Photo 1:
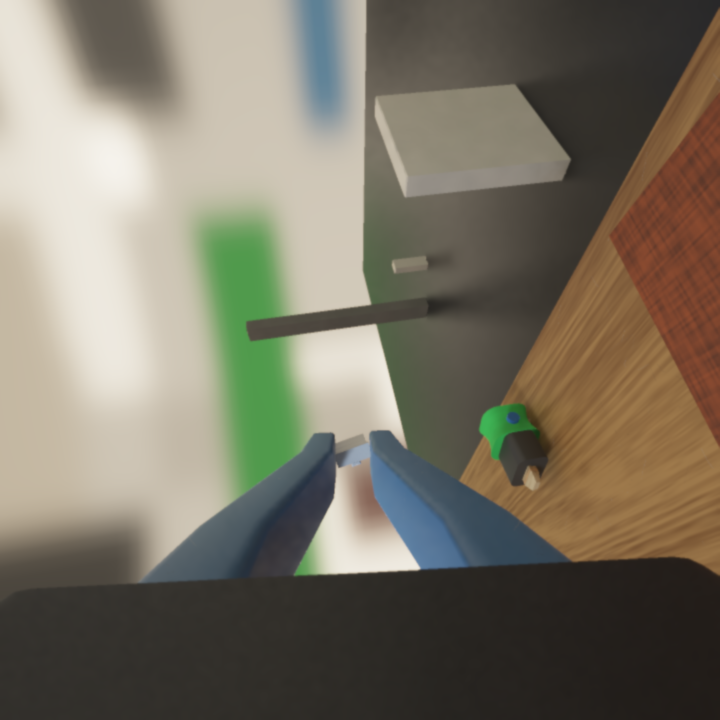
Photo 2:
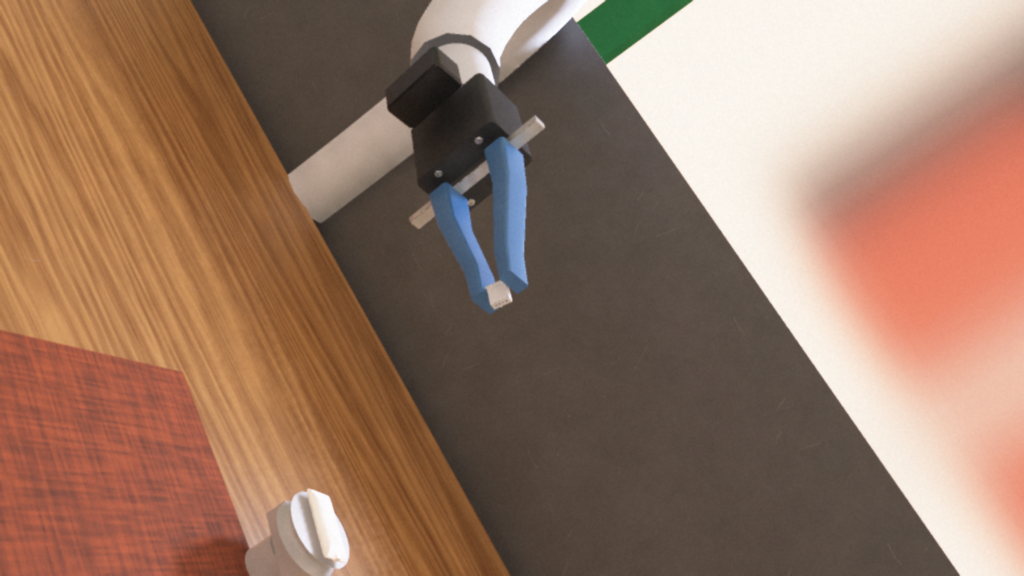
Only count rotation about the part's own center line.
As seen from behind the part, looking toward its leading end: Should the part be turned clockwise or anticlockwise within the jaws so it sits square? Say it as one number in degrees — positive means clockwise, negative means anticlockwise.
+17
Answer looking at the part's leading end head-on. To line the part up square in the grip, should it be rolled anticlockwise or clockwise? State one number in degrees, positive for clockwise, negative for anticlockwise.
-17
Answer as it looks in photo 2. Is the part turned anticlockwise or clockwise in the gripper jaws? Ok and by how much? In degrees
17 deg clockwise
